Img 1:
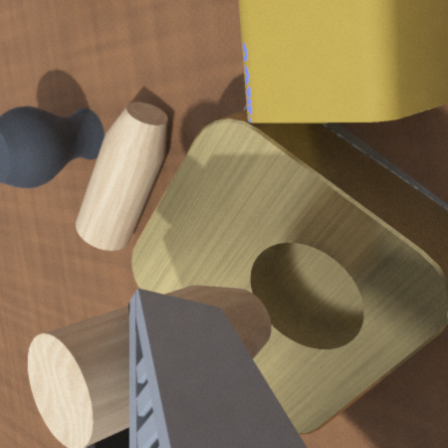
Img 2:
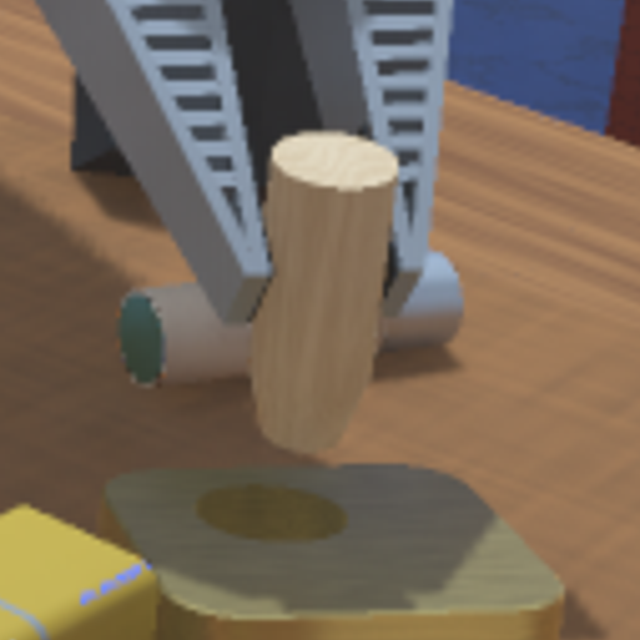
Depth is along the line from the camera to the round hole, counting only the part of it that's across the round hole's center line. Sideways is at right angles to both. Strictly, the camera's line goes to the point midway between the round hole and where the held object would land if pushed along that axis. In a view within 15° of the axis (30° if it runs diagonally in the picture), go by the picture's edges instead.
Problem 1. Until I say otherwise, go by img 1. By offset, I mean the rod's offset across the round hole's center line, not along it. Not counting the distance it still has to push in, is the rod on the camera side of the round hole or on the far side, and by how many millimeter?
On the far side, 3.0 mm.
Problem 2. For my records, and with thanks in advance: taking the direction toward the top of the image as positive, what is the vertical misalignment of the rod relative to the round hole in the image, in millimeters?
+3.5 mm
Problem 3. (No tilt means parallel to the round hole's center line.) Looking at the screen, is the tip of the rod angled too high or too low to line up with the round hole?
Too low
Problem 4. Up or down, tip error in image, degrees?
Down 11°
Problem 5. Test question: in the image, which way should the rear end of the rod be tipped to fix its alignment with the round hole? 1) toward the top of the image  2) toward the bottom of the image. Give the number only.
2
